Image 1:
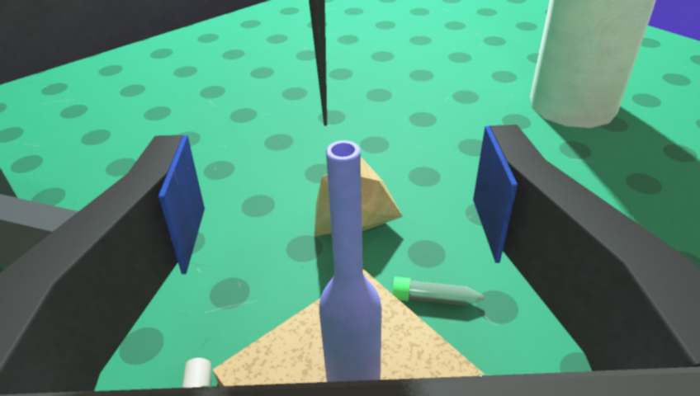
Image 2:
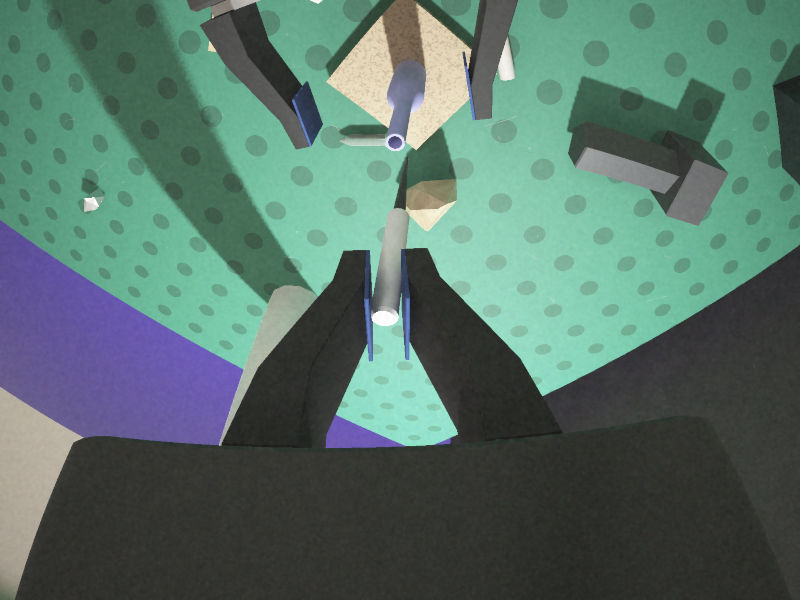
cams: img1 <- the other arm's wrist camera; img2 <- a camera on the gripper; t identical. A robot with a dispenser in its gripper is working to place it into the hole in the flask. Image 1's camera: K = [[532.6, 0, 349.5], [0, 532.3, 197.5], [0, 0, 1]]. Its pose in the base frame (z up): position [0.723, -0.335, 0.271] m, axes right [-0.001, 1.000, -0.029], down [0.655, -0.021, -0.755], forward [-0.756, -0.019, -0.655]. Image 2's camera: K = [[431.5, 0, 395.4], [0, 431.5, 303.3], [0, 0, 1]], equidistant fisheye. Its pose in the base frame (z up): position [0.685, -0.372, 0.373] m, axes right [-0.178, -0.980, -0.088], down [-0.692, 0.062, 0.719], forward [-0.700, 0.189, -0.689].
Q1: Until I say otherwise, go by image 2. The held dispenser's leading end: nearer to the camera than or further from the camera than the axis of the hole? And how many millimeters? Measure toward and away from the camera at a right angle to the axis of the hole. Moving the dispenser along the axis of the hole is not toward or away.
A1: Further, 5.0 mm
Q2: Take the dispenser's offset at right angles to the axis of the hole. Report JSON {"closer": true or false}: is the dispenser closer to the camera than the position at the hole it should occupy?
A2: {"closer": false}
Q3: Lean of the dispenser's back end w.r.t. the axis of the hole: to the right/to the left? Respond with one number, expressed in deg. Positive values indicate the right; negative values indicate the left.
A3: 0.0
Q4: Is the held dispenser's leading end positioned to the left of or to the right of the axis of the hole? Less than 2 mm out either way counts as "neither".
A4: Right
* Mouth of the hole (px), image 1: (343, 149)
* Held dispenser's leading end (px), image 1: (325, 125)
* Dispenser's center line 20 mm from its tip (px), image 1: (321, 60)
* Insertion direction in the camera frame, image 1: [0.03, 0.76, 0.65]
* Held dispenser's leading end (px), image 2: (407, 157)
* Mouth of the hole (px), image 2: (395, 142)
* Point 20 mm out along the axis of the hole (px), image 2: (391, 161)
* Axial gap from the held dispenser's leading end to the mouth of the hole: 3.8 mm
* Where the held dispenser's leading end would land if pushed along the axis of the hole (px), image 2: (407, 154)
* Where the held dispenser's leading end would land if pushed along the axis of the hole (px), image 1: (326, 136)
